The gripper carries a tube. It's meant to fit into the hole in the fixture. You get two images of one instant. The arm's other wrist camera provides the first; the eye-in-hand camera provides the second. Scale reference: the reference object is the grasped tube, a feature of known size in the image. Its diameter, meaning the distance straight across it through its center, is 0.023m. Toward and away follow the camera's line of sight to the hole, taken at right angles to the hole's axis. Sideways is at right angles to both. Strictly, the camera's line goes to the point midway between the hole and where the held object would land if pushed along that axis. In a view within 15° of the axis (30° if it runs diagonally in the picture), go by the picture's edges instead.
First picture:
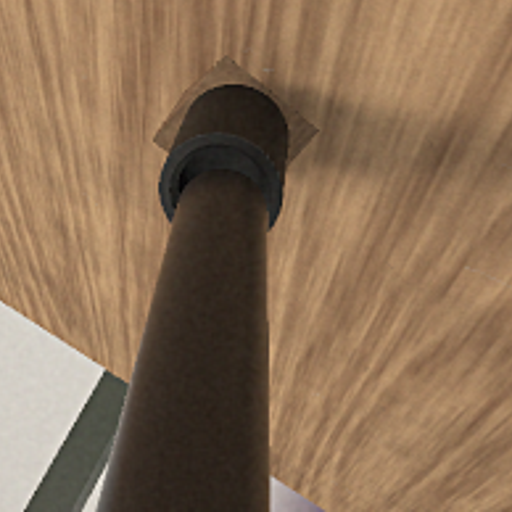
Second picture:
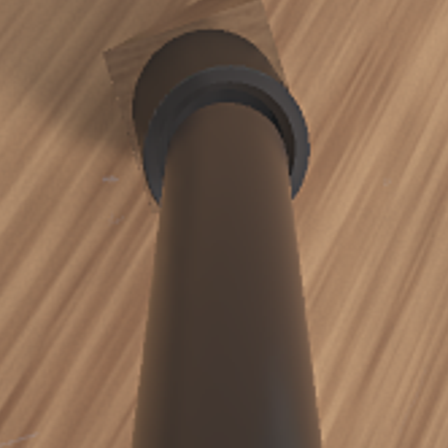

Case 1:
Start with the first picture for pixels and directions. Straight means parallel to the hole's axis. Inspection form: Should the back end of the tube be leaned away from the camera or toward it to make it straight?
The back end should be leaned 8.0° away from the camera.
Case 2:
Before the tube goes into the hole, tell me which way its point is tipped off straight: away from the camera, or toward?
Away
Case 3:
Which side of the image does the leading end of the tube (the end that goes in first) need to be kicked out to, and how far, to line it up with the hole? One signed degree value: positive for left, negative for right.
-2.9°
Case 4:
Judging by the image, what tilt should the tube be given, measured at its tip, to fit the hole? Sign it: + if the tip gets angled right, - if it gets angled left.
2.9°
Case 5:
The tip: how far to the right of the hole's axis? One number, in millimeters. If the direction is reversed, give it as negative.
1.7
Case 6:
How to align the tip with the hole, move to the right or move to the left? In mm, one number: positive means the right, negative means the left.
-1.7
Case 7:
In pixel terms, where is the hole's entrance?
[220, 192]
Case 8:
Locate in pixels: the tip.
[221, 214]
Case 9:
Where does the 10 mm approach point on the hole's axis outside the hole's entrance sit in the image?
[214, 214]
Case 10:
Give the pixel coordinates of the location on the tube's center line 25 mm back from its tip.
[215, 267]
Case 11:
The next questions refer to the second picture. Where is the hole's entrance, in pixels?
[227, 152]
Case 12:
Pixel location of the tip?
[226, 163]
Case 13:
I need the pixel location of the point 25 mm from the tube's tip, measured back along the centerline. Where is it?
[226, 221]
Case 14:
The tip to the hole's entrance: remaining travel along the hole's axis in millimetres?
9.4 mm
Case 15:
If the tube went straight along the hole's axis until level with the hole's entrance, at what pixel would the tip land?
[220, 147]
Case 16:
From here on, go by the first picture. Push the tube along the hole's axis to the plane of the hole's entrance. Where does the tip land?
[226, 193]
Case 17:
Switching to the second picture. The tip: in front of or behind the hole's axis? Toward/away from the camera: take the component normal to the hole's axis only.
In front
